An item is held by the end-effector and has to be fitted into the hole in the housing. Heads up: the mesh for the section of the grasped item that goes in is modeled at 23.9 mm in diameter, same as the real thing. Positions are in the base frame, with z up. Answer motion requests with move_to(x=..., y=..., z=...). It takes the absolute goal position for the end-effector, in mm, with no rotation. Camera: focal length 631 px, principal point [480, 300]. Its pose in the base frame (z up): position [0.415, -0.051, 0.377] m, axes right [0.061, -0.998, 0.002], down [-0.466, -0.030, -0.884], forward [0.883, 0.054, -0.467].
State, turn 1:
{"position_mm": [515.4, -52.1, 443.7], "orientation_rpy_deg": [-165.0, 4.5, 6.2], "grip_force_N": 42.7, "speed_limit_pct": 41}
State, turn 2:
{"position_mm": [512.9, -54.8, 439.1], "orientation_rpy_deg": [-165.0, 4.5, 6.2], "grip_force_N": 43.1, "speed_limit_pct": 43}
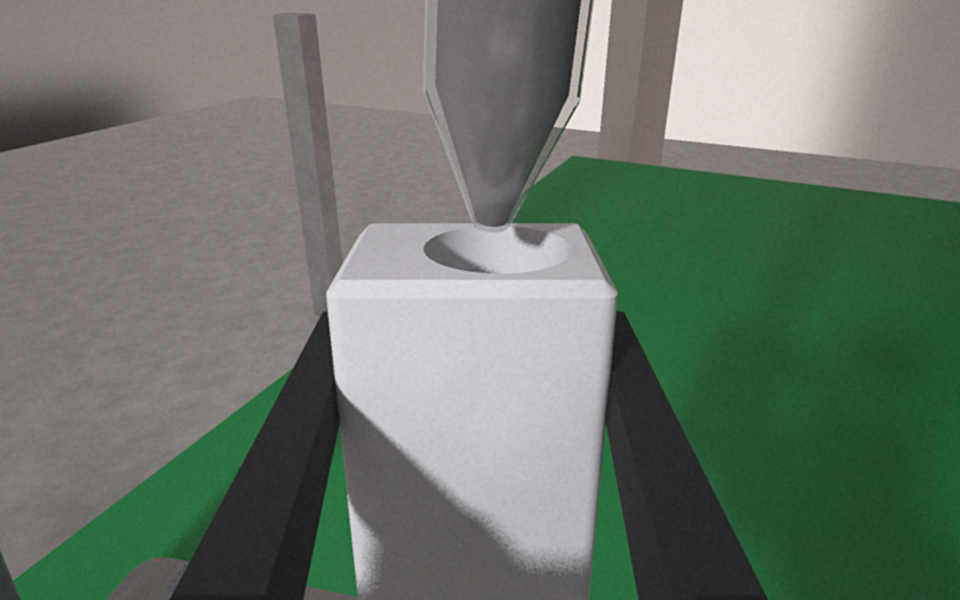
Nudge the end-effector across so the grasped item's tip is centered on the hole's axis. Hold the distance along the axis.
move_to(x=514.9, y=-55.9, z=439.0)
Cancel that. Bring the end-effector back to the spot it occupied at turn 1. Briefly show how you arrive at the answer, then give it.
Now at [512.9, -54.8, 439.1]
Move by [2.5, 2.7, 4.6]
x: 512.9 + 2.5 = 515.4
y: -54.8 + 2.7 = -52.1
z: 439.1 + 4.6 = 443.7
Answer: move_to(x=515.4, y=-52.1, z=443.7)
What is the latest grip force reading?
43.1 N
